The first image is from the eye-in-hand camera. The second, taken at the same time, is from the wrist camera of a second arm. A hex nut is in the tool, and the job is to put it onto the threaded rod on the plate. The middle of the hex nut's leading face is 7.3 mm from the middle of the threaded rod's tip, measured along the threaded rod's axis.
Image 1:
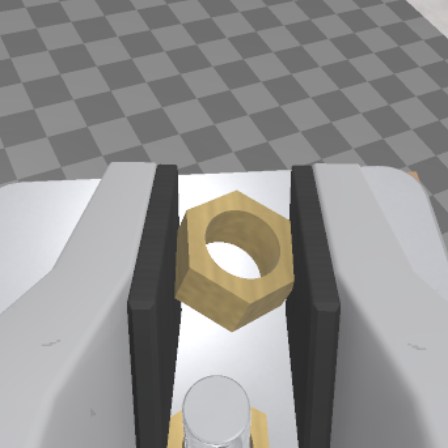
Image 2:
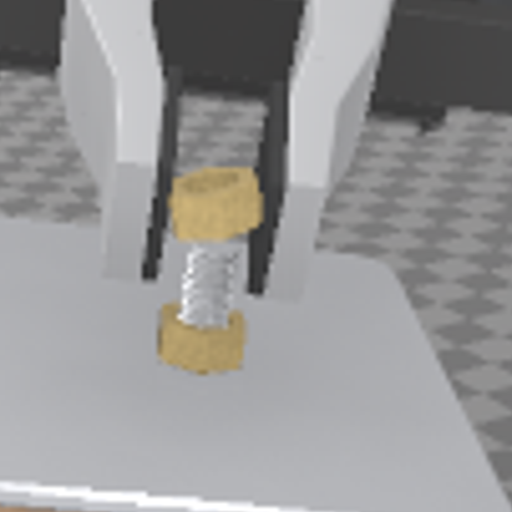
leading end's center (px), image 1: (225, 274)
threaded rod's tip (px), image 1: (216, 407)
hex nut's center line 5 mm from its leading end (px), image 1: (238, 251)
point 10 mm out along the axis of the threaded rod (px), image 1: (214, 367)
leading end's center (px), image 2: (217, 226)
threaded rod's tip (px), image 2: (215, 245)
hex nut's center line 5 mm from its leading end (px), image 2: (212, 193)
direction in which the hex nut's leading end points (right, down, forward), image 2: [0.17, 0.92, 0.37]
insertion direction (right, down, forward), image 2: [-0.13, 0.92, 0.38]
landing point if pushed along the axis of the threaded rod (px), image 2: (210, 272)
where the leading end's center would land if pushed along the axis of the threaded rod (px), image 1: (225, 306)

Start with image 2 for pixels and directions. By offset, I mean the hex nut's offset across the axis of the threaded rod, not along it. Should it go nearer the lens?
No

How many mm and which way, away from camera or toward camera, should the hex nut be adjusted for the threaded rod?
12.6 mm away from the camera.

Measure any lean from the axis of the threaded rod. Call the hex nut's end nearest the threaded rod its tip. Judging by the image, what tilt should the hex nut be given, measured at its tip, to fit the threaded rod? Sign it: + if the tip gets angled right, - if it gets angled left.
-17°

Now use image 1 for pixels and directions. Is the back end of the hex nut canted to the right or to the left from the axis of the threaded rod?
right

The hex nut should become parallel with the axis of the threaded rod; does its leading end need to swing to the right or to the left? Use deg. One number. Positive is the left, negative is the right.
-17
